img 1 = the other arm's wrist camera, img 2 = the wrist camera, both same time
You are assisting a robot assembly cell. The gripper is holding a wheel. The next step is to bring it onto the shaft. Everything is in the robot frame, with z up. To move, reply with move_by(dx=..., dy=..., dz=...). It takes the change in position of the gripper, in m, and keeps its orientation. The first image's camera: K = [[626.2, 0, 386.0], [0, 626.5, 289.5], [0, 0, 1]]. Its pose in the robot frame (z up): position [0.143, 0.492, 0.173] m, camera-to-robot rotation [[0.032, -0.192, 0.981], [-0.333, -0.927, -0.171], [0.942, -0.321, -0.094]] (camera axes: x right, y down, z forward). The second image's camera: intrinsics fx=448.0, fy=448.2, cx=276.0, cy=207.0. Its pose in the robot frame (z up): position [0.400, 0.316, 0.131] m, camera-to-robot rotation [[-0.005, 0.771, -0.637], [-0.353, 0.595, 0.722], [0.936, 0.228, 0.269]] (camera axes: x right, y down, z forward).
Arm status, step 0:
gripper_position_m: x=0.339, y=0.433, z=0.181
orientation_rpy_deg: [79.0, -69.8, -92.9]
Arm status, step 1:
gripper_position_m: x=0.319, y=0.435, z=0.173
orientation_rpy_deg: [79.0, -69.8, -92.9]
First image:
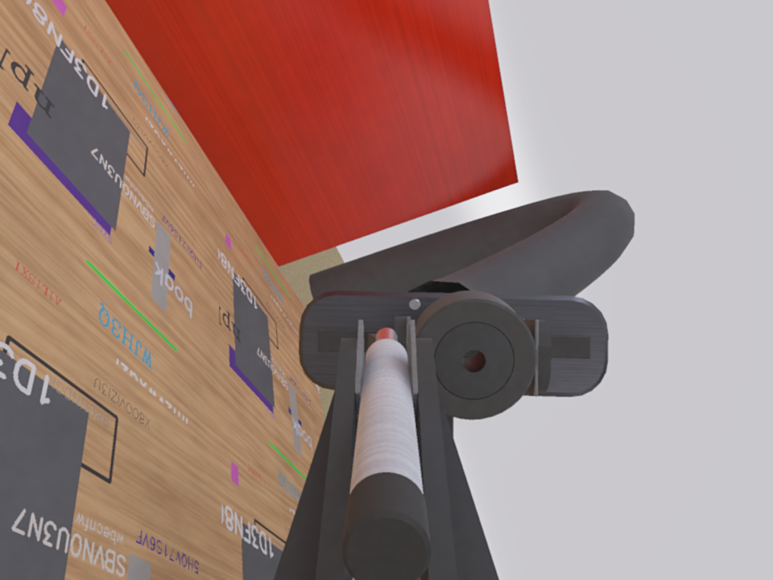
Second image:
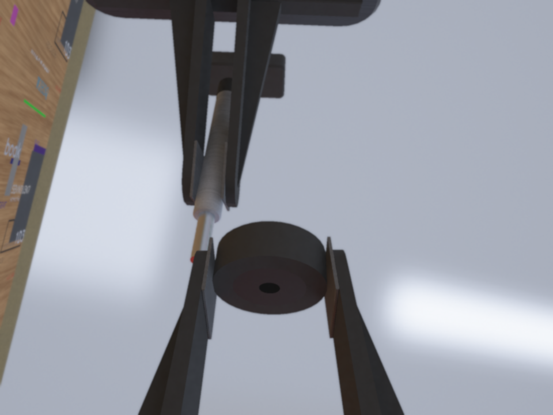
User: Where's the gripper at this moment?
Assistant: x=0.319, y=0.435, z=0.173
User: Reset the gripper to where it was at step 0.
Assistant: move_by(dx=0.020, dy=-0.002, dz=0.008)
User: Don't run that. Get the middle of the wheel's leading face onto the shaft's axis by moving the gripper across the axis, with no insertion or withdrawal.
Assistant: move_by(dx=-0.001, dy=0.015, dz=-0.021)
